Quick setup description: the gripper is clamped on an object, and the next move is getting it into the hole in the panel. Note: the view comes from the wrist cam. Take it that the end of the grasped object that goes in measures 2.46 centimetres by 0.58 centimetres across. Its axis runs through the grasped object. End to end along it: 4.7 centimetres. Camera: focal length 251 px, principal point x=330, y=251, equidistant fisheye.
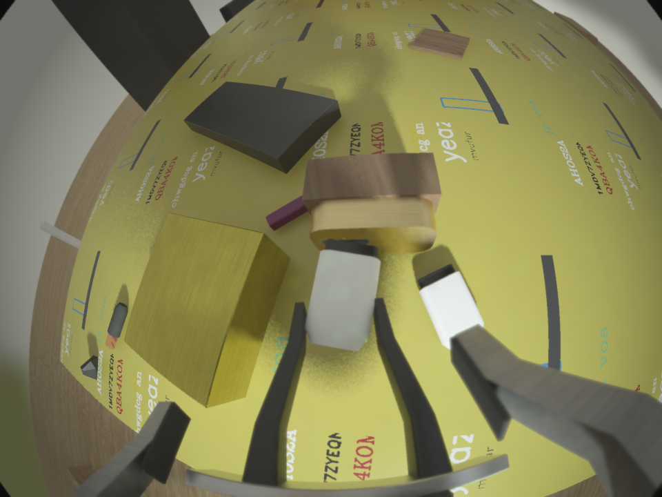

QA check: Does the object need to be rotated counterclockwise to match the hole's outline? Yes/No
Yes

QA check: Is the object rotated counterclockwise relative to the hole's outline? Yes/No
No

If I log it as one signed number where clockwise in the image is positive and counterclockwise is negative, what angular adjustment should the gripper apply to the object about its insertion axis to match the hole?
-10°

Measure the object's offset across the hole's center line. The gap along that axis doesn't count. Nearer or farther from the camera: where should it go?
farther

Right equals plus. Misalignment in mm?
3.4 mm

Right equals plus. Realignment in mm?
-3.4 mm

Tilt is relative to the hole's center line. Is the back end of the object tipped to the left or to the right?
left
